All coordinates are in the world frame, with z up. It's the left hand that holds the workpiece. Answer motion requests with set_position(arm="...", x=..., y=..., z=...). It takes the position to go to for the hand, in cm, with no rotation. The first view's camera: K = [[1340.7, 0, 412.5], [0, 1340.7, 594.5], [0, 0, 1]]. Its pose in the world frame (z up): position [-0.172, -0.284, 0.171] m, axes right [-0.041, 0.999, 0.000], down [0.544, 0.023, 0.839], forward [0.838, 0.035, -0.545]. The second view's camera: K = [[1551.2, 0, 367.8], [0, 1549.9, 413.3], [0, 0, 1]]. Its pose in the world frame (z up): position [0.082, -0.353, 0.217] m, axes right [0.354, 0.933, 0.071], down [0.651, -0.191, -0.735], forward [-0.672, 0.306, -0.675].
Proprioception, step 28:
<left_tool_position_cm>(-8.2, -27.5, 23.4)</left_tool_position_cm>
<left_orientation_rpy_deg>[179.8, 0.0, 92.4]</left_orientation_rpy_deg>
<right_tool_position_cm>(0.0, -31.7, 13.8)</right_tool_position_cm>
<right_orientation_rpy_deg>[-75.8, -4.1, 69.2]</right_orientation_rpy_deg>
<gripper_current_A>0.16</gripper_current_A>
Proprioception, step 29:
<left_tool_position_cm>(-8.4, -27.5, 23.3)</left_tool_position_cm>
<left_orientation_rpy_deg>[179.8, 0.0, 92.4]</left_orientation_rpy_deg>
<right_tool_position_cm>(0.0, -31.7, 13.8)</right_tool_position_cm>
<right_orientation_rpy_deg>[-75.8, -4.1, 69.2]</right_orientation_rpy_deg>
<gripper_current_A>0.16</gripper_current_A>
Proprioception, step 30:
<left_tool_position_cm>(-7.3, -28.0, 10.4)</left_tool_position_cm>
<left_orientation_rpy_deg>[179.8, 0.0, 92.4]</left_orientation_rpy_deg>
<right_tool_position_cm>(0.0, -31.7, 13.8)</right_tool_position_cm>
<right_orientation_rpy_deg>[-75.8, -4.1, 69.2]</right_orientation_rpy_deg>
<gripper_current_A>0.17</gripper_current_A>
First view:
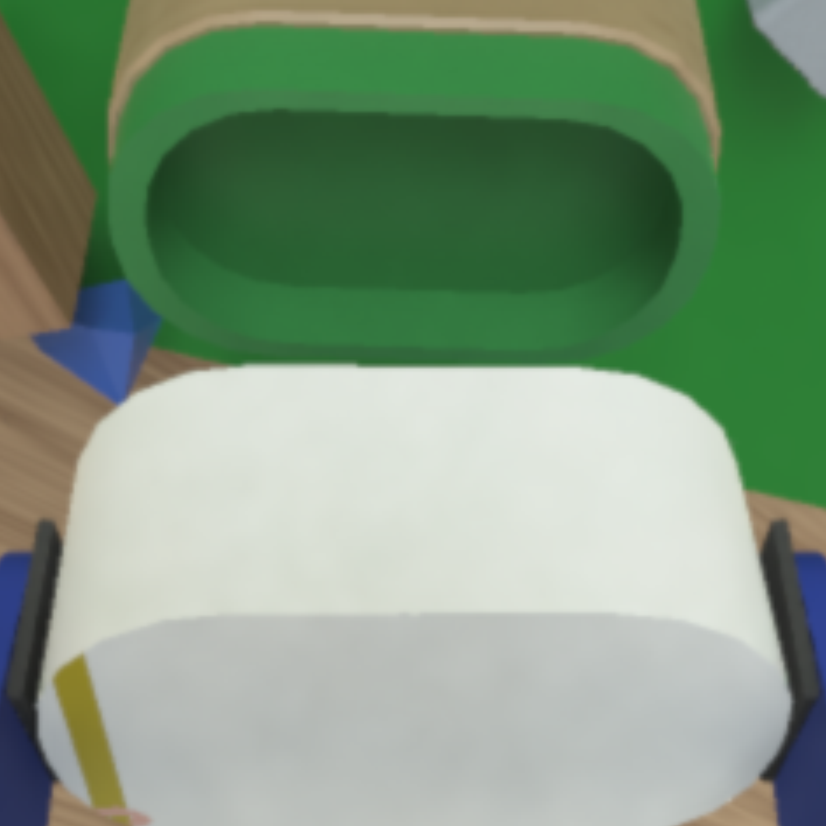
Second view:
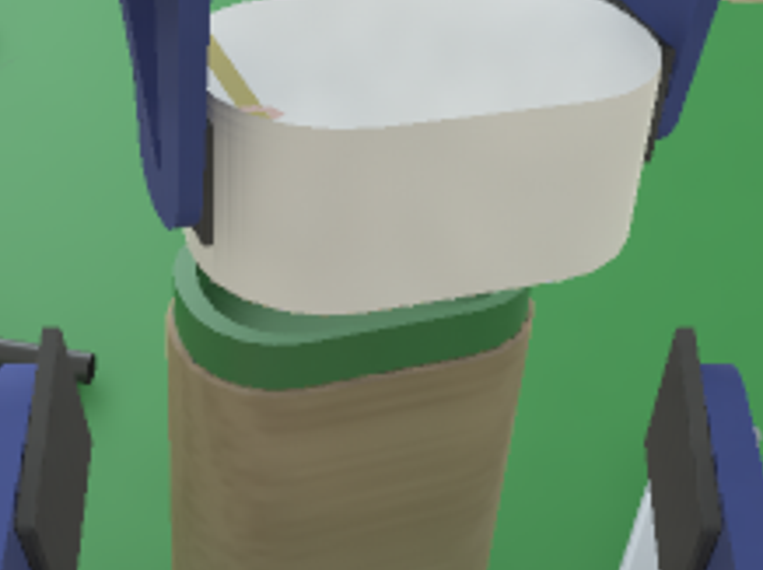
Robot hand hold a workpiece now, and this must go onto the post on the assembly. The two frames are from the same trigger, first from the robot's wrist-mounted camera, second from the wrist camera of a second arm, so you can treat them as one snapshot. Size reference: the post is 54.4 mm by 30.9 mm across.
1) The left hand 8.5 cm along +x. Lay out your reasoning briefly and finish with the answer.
Now at (-7.3, -28.0, 10.4)
Move by (8.5, 0.0, 0.0)
x: -7.3 + 8.5 = 1.2
y: -28.0 + 0.0 = -28.0
z: 10.4 + 0.0 = 10.4
Final answer: set_position(arm="left", x=1.2, y=-28.0, z=10.4)

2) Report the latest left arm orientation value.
[179.8, 0.0, 92.4]
